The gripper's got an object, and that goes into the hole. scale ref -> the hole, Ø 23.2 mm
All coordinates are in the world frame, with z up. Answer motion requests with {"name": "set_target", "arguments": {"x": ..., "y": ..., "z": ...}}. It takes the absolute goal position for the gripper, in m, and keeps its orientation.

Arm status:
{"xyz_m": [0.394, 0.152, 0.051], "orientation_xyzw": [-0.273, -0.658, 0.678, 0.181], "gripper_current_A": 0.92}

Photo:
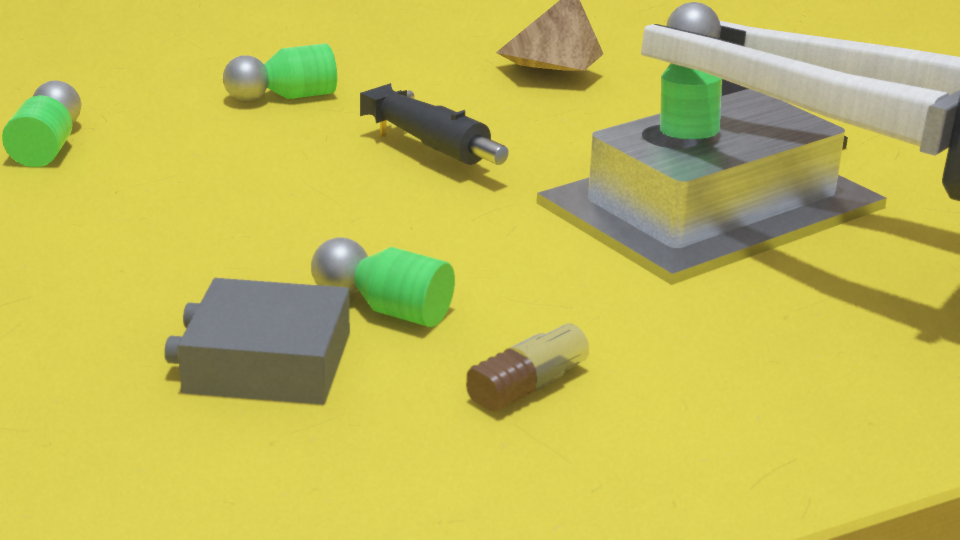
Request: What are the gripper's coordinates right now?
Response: [0.394, 0.152, 0.051]
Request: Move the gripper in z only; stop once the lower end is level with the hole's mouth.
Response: {"name": "set_target", "arguments": {"x": 0.394, "y": 0.152, "z": 0.048}}
